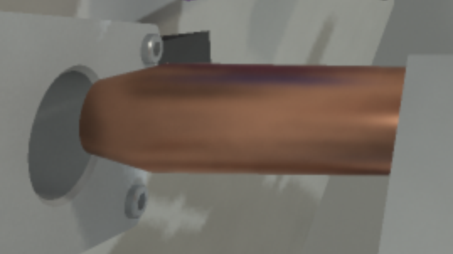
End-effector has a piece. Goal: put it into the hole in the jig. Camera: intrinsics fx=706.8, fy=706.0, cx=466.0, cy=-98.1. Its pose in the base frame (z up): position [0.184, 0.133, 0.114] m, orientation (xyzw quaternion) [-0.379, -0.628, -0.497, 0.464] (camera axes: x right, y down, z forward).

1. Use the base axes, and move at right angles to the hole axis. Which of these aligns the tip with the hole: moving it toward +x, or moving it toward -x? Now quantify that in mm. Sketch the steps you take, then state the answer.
Move toward the bottom of the picture ≈ 3.2 mm, along [0.96, -0.09, 0.27]
Move further from the camera ≈ -3.2 mm, along [0.09, 1.00, 0.03]
x: 3.2 × 0.96 + -3.2 × 0.09 = 2.8 mm
Answer: 2.8 mm +x
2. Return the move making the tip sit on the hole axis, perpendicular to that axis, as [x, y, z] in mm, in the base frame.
[2.8, -3.5, 0.8]
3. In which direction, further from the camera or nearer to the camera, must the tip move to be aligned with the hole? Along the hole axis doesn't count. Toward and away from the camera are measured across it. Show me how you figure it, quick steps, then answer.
Tip at (97, 115), hole at (71, 133)
Gap along the axis ≈ 2.7 mm
Pushed straight in, it lands at (83, 115)
Its miss has a component of 9.5 px further from the camera
Scale that way ≈ 2.96 px/mm
Offset = 9.5 / 2.96 = 3.2 mm
Answer: Nearer
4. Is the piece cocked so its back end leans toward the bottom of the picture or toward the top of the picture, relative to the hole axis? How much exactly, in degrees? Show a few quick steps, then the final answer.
Tip at (97, 115)
50 mm back along its center line: (367, 119)
If it were straight, that would be at (366, 119)
The difference has a component of 0.2 px toward the bottom of the picture
At about 5.63 px/mm, that's 0.2 / 5.63 = 0.0 mm
Its back end leans asin(0.0 / 50) = 0° that way
Answer: 0°
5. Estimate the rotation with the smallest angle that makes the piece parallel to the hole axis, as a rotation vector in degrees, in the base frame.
[3, 0, 1]
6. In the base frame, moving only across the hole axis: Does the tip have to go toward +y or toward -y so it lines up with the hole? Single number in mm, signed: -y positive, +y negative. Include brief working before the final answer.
Move toward the bottom of the picture ≈ 3.2 mm, along [0.96, -0.09, 0.27]
Move further from the camera ≈ -3.2 mm, along [0.09, 1.00, 0.03]
y: 3.2 × -0.09 + -3.2 × 1.0 = -3.5 mm
Answer: +3.5
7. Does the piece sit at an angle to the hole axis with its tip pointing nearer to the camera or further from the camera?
Nearer
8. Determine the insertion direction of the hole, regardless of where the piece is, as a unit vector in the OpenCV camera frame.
[-1.00, -0.01, 0.02]
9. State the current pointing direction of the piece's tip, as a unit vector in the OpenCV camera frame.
[-1.00, -0.02, -0.02]
